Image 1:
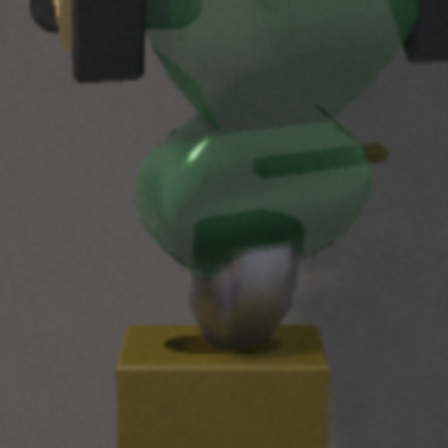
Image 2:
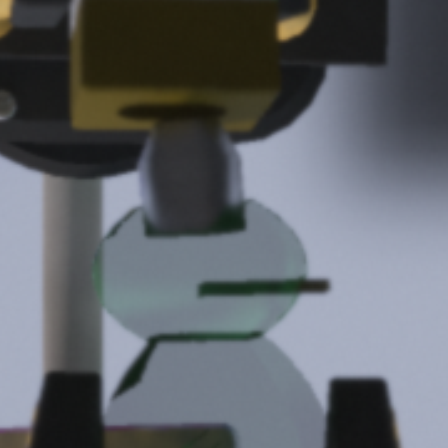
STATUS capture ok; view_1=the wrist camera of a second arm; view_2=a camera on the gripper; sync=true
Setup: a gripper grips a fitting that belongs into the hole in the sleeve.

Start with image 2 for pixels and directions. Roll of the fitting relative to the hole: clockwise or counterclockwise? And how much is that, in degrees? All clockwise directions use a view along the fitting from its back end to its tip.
Counterclockwise, 30 deg
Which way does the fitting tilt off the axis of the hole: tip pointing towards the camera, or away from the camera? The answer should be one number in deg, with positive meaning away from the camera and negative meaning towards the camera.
-16
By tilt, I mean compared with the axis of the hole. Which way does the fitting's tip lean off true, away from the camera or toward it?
Toward
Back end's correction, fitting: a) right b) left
b
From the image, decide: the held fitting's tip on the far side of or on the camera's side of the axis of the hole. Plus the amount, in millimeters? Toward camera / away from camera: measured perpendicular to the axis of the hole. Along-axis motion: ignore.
Far side, 0.3 mm
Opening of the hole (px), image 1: (222, 344)
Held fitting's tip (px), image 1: (237, 336)
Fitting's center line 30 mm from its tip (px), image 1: (273, 48)
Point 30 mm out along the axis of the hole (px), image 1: (222, 37)
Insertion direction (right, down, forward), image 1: [0.00, 0.96, 0.27]
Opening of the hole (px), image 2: (172, 112)
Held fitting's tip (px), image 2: (185, 119)
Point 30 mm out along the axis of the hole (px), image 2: (178, 397)
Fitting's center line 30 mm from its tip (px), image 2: (209, 396)
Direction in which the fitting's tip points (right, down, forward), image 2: [-0.08, -0.99, -0.11]
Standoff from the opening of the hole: 0.8 mm
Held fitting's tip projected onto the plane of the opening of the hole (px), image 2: (185, 112)
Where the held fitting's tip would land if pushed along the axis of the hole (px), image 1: (237, 344)
